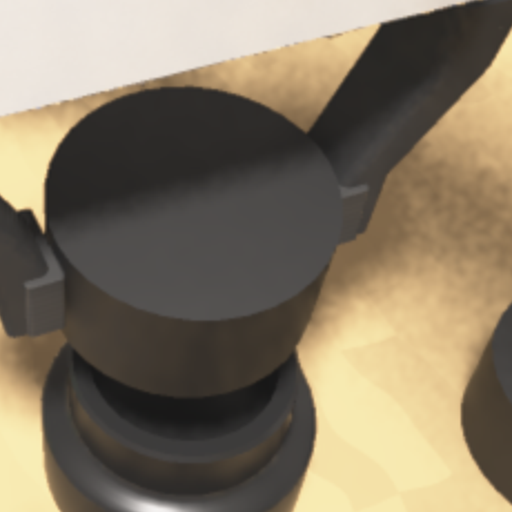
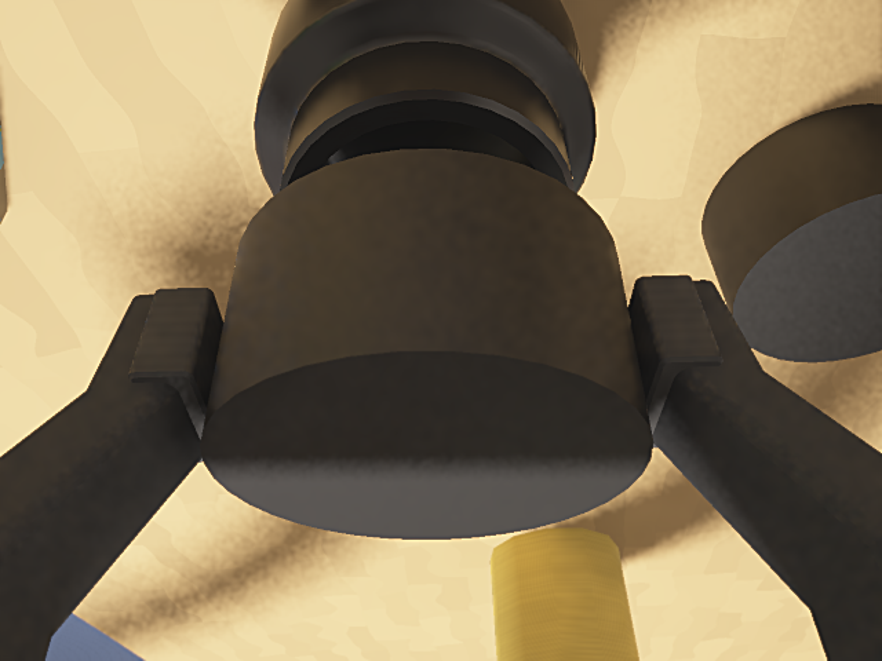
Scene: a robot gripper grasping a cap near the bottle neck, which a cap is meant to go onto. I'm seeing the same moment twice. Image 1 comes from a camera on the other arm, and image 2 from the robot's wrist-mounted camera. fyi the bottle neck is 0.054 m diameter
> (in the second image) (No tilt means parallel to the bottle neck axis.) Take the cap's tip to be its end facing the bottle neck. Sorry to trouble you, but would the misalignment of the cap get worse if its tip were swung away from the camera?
No
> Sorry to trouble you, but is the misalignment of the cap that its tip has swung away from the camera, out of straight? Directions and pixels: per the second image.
No
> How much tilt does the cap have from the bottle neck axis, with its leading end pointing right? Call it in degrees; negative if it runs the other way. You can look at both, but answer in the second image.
1
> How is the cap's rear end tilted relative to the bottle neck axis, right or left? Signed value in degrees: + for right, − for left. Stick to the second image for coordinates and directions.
-1
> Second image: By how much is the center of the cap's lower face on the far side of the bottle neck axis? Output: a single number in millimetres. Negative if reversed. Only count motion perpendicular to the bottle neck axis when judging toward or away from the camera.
-6.0
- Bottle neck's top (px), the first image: (183, 356)
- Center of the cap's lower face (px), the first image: (178, 277)
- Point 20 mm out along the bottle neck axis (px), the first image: (190, 303)
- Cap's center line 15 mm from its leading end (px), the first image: (185, 237)
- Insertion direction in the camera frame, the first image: [0.01, 0.69, 0.72]
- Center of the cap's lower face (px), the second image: (428, 291)
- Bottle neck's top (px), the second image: (427, 224)
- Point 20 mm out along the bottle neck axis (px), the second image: (429, 305)
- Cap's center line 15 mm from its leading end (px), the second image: (428, 373)
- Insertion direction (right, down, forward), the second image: [-0.03, -0.77, 0.64]
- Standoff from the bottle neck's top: 22.2 mm
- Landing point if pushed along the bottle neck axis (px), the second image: (426, 198)
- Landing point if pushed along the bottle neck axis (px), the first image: (172, 337)
